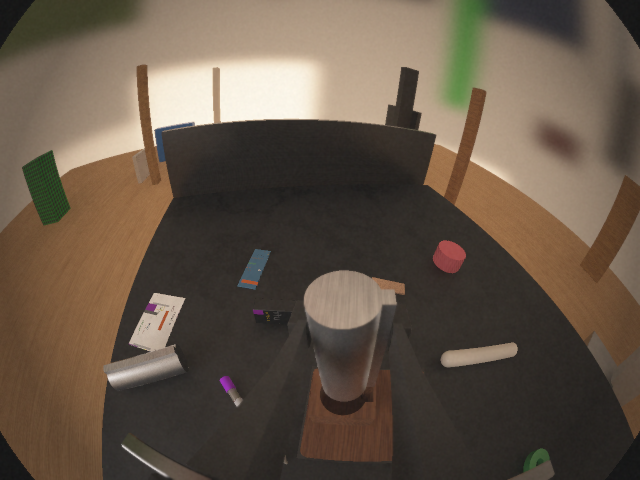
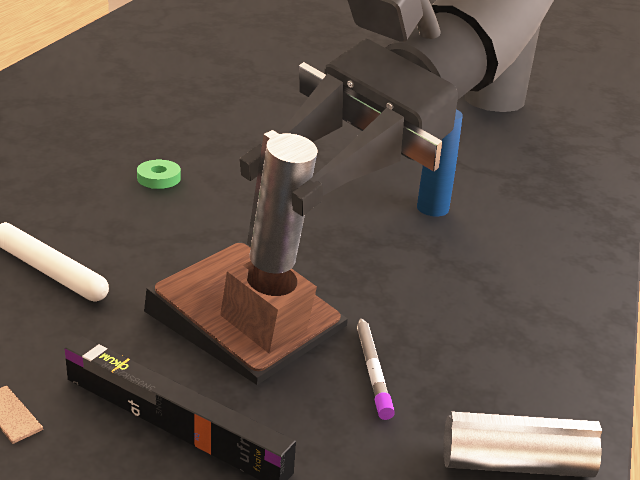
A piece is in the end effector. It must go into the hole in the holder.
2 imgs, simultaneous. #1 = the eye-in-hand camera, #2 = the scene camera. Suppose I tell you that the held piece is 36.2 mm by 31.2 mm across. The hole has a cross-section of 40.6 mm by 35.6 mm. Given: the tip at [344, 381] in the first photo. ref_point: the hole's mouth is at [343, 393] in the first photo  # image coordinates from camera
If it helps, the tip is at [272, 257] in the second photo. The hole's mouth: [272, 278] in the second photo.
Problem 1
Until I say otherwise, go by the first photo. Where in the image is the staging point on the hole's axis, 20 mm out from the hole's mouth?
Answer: [343, 386]
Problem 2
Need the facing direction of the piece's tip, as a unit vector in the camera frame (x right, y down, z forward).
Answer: [0.08, 0.83, 0.55]
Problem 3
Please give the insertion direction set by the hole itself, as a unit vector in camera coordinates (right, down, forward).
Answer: [0.07, 0.81, 0.58]
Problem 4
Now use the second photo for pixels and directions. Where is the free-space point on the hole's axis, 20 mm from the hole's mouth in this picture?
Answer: [276, 256]
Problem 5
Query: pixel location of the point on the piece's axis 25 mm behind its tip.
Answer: [277, 229]
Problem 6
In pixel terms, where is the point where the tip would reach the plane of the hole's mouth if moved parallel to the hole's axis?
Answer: [268, 280]
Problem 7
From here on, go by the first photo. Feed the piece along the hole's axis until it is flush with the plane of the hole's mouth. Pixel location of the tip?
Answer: [344, 389]
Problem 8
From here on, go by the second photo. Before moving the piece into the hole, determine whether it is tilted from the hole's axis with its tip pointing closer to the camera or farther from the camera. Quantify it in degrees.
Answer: 3° farther
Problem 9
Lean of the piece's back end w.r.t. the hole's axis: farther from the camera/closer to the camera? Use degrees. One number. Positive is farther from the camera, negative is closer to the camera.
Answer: -3
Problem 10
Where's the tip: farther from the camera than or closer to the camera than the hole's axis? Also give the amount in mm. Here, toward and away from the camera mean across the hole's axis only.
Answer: 3 mm closer
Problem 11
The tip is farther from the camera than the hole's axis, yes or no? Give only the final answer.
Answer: No
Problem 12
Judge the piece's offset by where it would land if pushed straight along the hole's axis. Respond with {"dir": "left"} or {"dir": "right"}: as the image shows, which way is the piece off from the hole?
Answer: {"dir": "left"}
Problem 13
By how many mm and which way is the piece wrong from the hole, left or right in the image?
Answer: 2 mm left
